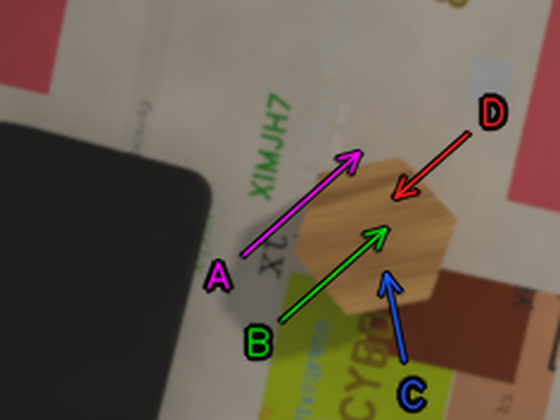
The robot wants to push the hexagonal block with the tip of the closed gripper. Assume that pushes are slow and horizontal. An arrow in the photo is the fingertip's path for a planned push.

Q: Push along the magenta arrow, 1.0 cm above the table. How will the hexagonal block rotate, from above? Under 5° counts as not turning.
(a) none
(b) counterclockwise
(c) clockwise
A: c
